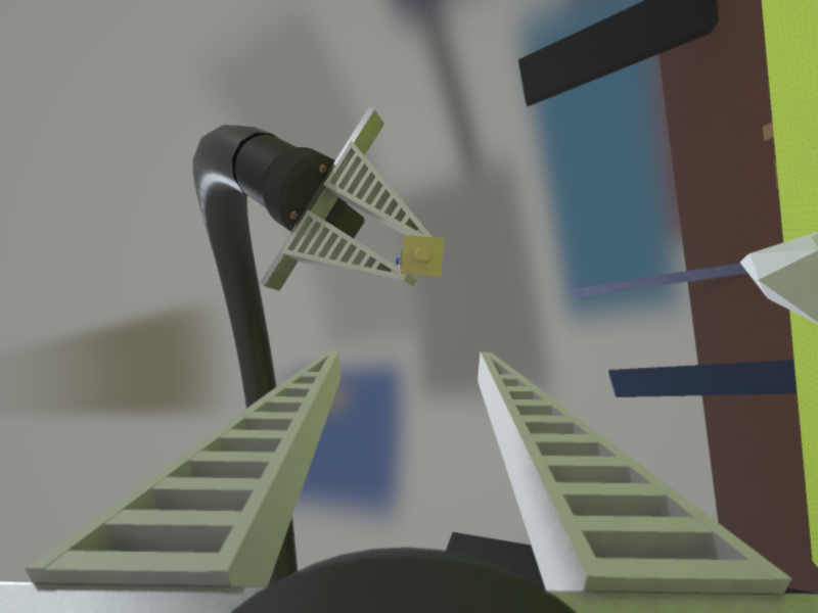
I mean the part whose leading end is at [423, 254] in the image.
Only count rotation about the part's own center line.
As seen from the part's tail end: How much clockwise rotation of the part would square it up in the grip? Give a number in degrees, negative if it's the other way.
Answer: -29
